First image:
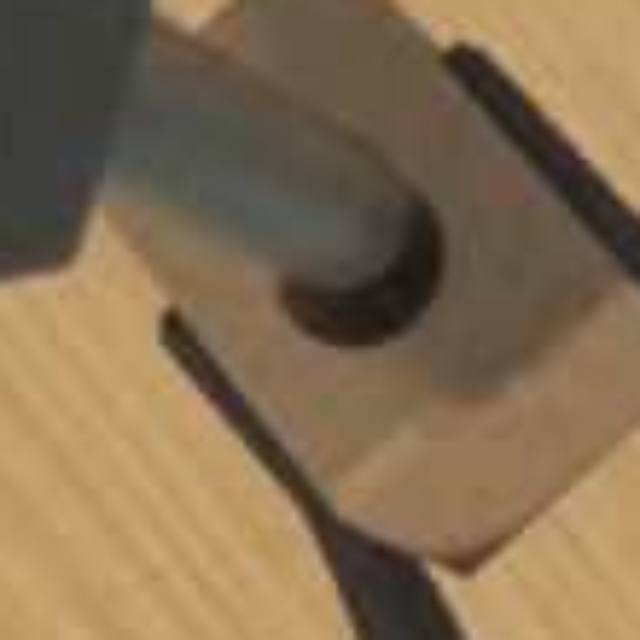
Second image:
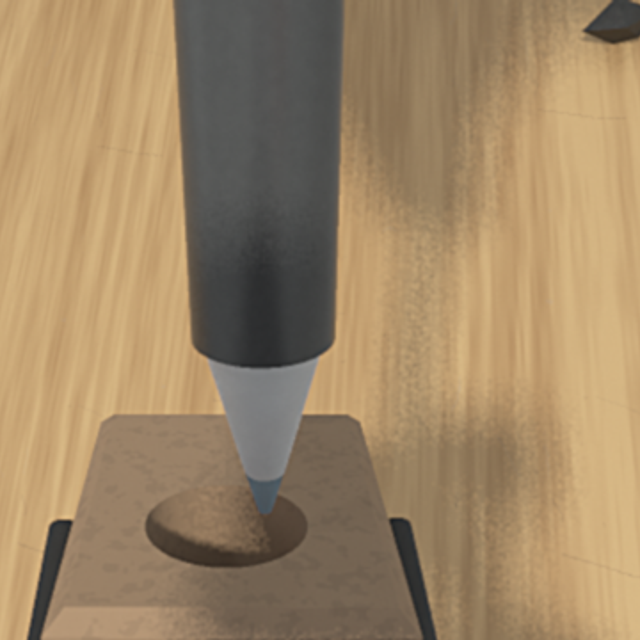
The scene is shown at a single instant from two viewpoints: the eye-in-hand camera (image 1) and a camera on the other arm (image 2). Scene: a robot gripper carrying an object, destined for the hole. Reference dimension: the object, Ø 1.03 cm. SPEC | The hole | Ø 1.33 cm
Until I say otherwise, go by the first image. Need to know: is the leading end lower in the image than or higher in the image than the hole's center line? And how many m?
Higher, 0.0002 m
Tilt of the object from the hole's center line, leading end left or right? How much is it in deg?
Left, 2.2°
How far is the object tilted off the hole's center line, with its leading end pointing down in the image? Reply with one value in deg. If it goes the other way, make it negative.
-5.5
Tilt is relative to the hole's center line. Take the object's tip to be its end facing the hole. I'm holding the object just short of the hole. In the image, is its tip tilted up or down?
Up
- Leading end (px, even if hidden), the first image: [395, 243]
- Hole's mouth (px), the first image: [357, 258]
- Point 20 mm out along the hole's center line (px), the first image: [264, 191]
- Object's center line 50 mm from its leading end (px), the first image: [166, 122]
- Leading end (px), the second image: [265, 510]
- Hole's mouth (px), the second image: [226, 523]
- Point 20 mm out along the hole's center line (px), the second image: [225, 285]
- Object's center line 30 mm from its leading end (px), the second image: [260, 121]
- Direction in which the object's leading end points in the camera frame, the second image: [0.04, 0.86, 0.51]
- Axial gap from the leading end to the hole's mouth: 0.0024 m
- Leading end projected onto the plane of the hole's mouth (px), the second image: [264, 536]
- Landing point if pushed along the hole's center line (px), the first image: [406, 251]
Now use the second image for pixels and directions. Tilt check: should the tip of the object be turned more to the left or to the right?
left
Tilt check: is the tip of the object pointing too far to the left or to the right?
right
